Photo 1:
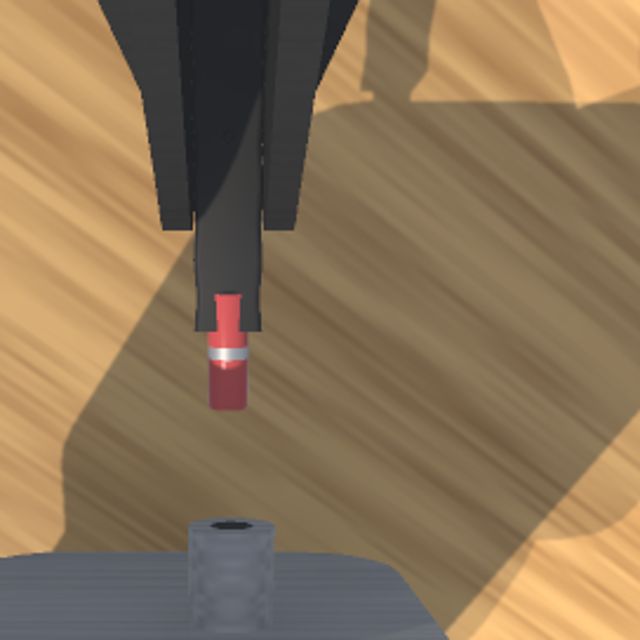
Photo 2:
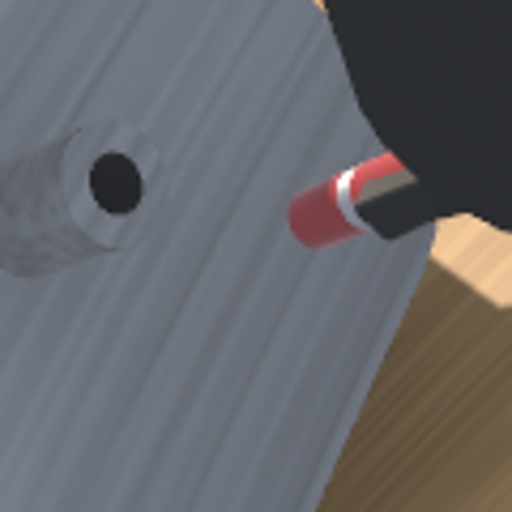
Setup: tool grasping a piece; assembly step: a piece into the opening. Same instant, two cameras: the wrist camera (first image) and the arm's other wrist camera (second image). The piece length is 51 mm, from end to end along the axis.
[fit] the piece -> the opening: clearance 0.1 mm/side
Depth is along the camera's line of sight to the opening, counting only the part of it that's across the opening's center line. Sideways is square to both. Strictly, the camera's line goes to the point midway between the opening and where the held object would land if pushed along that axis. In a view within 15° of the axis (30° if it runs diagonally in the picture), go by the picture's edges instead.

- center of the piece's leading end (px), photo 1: (228, 407)
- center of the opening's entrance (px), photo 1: (231, 525)
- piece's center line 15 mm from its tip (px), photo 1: (228, 224)
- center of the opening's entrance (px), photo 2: (116, 183)
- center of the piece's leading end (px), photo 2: (312, 220)
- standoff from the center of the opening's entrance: 9.5 mm
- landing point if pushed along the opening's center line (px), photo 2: (198, 252)
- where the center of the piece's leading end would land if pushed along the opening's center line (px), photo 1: (227, 511)
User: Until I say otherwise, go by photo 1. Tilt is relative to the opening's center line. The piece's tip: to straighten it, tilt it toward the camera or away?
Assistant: Toward, by 7°.
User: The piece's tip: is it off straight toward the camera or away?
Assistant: Away, by 7°.
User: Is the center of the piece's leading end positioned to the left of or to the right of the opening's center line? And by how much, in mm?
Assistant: left, 0.4 mm
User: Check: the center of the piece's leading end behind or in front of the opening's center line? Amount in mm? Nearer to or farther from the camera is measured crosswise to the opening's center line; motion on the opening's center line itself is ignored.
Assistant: behind, 6.9 mm
